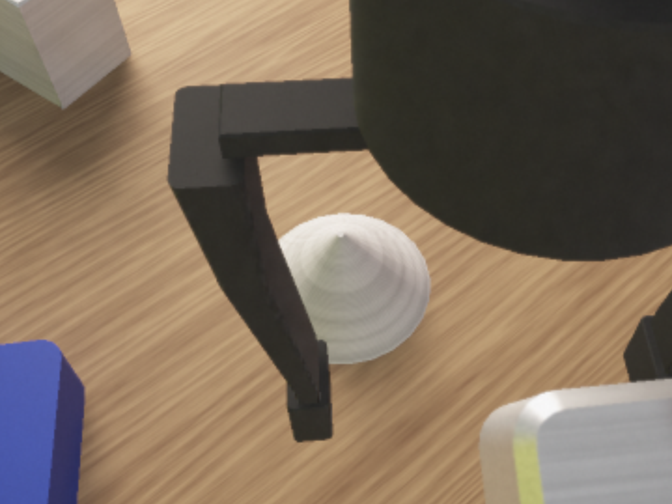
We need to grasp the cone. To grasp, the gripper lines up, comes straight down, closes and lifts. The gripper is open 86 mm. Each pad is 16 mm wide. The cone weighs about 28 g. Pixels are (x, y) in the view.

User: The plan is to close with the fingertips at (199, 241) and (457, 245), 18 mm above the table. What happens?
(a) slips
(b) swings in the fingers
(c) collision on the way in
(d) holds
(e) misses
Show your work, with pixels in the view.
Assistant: Way in: clear.
The fingers overlap it by 13 mm from their tips.
They meet a corner or a slope.
That's too steep for friction to hold.
Answer: a
